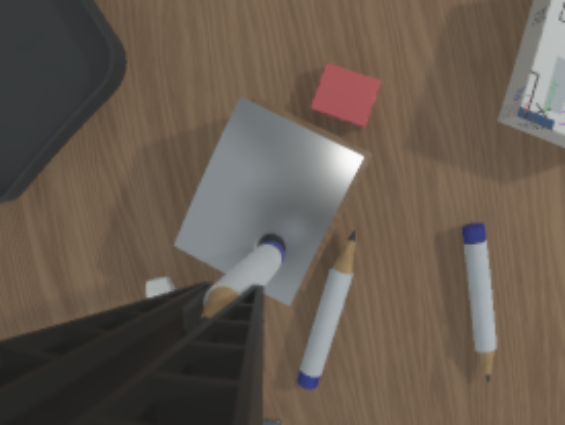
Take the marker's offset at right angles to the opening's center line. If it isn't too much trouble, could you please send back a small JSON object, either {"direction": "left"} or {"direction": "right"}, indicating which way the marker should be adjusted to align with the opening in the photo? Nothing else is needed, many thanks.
{"direction": "left"}

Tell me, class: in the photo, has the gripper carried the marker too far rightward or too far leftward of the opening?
It has carried it too far rightward.

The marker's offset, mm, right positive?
1.3 mm
